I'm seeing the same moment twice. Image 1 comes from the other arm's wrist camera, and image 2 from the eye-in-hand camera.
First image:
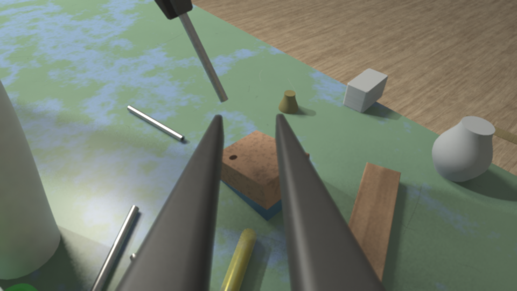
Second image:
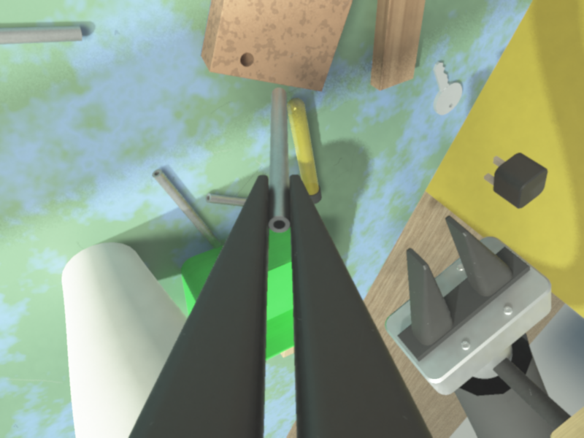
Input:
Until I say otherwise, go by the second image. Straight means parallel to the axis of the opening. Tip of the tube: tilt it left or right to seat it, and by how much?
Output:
Left by 18°

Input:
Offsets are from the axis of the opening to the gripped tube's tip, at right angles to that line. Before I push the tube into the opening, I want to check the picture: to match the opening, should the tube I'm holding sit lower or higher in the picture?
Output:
lower

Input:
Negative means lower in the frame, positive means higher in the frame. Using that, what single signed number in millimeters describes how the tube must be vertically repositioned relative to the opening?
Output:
-3 mm
